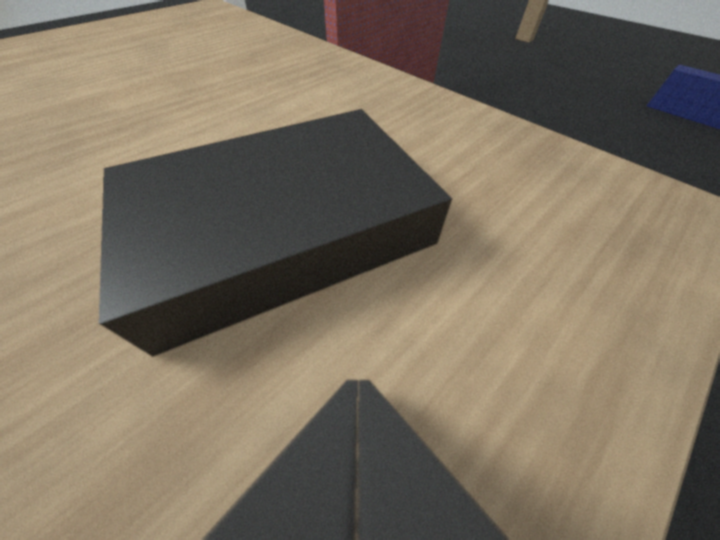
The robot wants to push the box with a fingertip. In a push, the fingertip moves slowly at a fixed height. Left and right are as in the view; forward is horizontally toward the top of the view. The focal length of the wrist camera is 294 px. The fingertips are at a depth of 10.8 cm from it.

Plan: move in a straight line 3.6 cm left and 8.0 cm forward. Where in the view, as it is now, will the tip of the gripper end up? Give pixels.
(289, 233)

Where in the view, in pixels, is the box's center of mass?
(278, 207)

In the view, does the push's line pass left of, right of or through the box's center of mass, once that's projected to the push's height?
Through it

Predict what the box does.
It slides along with almost no turn.
